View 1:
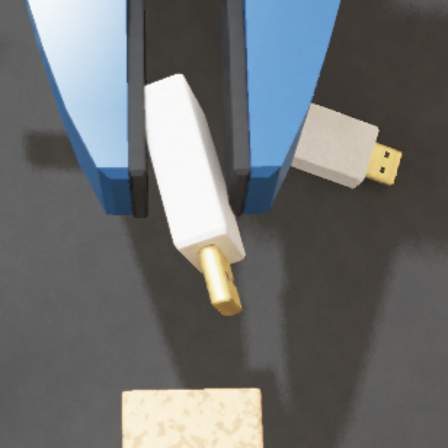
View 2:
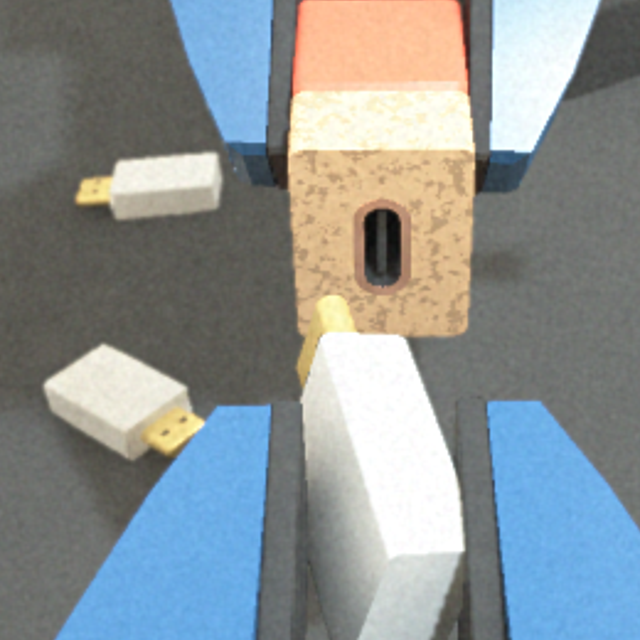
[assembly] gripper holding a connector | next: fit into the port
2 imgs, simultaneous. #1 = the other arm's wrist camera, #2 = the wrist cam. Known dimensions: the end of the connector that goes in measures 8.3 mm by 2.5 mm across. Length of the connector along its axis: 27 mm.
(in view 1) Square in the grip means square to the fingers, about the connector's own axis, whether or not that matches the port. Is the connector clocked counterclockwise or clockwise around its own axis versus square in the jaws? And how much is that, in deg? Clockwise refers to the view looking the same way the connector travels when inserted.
16° clockwise
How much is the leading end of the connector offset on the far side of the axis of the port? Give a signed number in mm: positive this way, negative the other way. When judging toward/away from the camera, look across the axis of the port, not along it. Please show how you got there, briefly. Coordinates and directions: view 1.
View 1: leading end at x=227, y=308, port at x=189, y=407
View 2: leading end at x=320, y=334, port at x=382, y=248
Let g be the gap along the axis, d the offset away from view 1's camera, and s the offset to the right in view 1
s ≈ 4.9 mm
In view 1 it looks 11.7 mm out along the axis: 0.98 g - 0.18 d = 11.7
In view 2 it looks 6.5 mm out along the axis: 0.66 g + 0.75 d - 0.04 s = 6.5
Solving: g = 11.7 mm, d = -1.4 mm
=> -1.4
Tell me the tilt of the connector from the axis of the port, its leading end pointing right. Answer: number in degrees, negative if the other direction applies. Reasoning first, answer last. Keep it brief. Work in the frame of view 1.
Leading end at x=227, y=308
20 mm back along its center line: x=185, y=156
If it were straight, that would be at x=222, y=155
The difference has a component of 36.5 px left
At about 8.06 px/mm, that's 36.5 / 8.06 = 4.5 mm
Its rear end leans asin(4.5 / 20) = 13° that way, so its leading end points right
=> 13
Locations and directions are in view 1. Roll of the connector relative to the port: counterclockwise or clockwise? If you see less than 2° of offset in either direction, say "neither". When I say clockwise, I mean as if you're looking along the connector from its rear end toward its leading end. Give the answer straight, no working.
Clockwise
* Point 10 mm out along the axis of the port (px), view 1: x=187, y=326
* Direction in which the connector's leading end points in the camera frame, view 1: [0.26, 0.95, -0.16]
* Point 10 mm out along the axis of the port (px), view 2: x=383, y=332
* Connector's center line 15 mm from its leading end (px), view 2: x=366, y=478
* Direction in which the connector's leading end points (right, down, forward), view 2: [-0.26, -0.60, 0.76]
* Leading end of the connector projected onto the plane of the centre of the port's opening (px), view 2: x=324, y=235
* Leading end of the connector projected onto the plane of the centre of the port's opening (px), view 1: x=231, y=404
